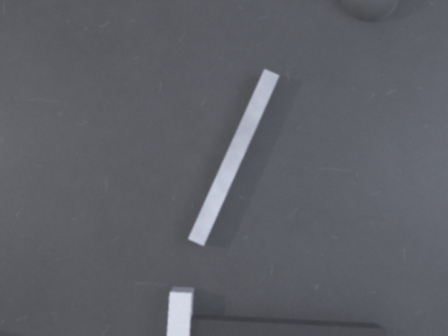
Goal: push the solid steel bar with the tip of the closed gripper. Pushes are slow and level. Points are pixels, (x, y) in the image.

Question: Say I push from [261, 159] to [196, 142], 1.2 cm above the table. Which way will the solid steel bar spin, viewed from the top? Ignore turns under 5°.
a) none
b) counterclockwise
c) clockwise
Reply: b
